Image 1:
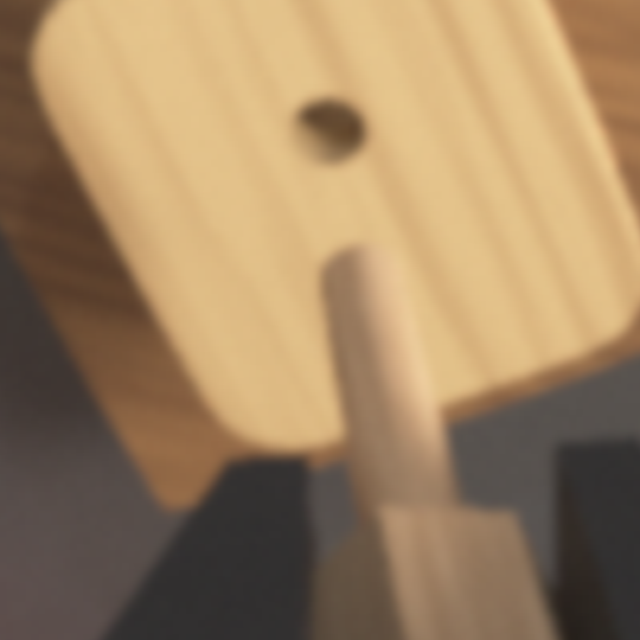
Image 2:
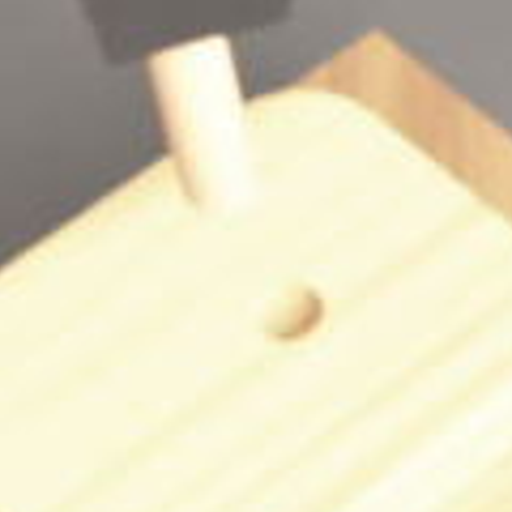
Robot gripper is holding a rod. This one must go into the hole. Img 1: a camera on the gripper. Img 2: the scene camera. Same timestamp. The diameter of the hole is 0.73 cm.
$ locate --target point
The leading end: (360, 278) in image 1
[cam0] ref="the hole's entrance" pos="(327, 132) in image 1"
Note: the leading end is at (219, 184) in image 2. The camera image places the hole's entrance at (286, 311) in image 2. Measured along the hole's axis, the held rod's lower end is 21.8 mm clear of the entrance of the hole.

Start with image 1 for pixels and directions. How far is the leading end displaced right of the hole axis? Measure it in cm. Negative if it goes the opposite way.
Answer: 0.25
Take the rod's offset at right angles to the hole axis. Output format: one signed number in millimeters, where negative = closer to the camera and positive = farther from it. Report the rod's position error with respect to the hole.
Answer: 3.1
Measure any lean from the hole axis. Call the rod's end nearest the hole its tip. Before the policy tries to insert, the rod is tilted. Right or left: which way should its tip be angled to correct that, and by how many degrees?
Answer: Right, 5 degrees
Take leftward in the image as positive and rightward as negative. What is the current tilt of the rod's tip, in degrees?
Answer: 5°
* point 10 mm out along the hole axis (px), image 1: (328, 181)
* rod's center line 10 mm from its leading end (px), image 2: (201, 113)
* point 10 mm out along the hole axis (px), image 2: (267, 240)
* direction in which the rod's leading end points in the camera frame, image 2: [-0.03, 0.48, 0.87]
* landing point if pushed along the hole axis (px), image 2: (263, 340)
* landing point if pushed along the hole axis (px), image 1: (355, 160)
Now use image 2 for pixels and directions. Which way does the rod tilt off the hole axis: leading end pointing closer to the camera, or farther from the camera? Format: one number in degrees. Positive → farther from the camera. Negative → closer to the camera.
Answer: 5
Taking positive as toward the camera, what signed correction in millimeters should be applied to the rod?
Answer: -2.8 mm
